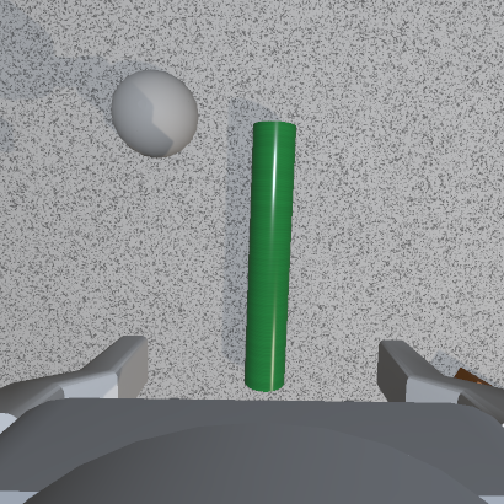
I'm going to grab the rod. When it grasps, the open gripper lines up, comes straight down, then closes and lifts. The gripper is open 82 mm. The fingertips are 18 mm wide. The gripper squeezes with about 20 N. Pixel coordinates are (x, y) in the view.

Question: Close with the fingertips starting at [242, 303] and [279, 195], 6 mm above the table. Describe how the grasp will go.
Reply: A finger hits the rod on the way in.
